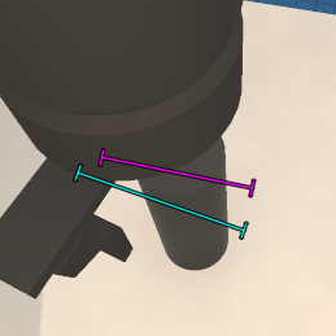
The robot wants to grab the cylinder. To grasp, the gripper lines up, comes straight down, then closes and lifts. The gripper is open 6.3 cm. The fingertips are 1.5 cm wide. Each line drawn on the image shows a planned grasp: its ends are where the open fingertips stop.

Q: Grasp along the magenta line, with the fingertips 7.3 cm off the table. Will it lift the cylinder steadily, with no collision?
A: Yes
